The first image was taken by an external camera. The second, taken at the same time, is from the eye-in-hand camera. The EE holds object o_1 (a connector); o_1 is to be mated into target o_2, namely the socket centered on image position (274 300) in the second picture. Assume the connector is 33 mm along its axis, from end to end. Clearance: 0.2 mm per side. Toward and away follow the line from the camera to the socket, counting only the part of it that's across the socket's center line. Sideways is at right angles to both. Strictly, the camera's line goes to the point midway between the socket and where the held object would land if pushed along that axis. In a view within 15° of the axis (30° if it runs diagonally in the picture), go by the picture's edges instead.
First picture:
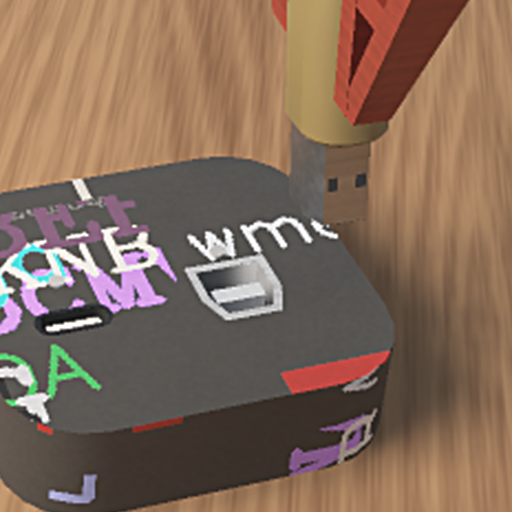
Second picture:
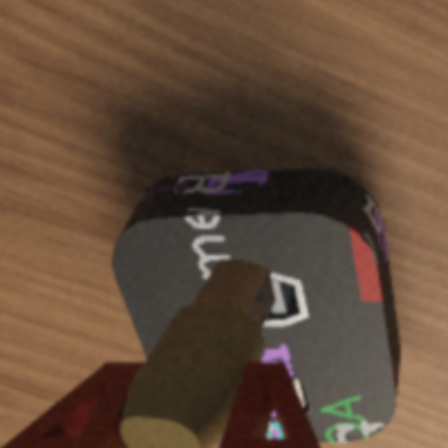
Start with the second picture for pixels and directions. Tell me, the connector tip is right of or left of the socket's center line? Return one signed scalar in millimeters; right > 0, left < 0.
-4.4
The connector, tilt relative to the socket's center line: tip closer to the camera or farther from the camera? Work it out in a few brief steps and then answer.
If it were straight, the connector would be seen about 37° from end-on
It's seen about 42° from end-on
Its tail end leans 42 - 37 = 5° farther from the camera, so its tip points closer to the camera
Answer: closer
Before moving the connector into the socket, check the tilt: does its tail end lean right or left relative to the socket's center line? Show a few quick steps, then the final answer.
Tip at (249, 282)
30 mm back along its center line: (170, 425)
If it were straight, that would be at (203, 423)
The difference has a component of 31.2 px left
At about 8.52 px/mm, that's 31.2 / 8.52 = 3.7 mm
Its tail end leans asin(3.7 / 30) = 7° that way, so its tip points right
Answer: left
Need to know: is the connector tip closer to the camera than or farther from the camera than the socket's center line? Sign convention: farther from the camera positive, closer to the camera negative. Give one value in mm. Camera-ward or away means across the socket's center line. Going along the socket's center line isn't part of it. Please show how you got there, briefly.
The second picture: tip at (249, 282), socket at (274, 300)
The first picture: tip at (332, 207), socket at (238, 287)
Let g be the gap along the axis, d the offset away from the second picture's camera, and s the offset to the right in the second picture
s ≈ -4.4 mm
In the second picture it looks -1.5 mm out along the axis: 0.61 g + 0.79 d + 0.02 s = -1.5
In the first picture it looks 9.9 mm across the axis (right is positive): -1.0 d + 0.04 s = 9.9
Solving: g = 10.7 mm, d = -10.1 mm
Answer: -10.1
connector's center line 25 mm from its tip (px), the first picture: (339, 22)
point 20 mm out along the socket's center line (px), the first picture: (253, 160)
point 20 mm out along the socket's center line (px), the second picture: (252, 379)
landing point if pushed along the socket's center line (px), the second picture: (262, 242)
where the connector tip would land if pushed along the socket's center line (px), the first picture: (322, 274)
